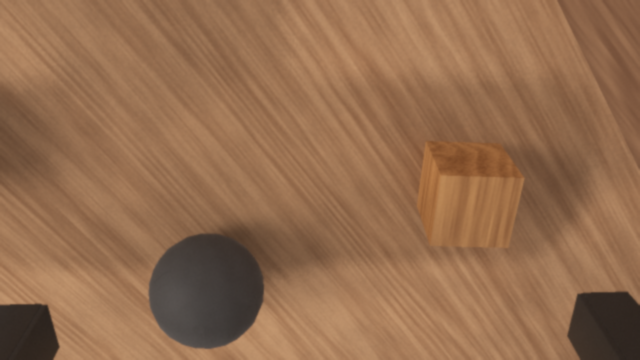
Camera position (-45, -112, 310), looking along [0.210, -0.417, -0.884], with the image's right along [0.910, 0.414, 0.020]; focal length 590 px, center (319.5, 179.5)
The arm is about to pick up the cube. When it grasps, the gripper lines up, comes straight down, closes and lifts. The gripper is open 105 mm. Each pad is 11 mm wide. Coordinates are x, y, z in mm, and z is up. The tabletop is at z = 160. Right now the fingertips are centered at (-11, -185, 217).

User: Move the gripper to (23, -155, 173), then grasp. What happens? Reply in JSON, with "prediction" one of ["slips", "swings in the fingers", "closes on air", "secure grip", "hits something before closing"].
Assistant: {"prediction": "secure grip"}
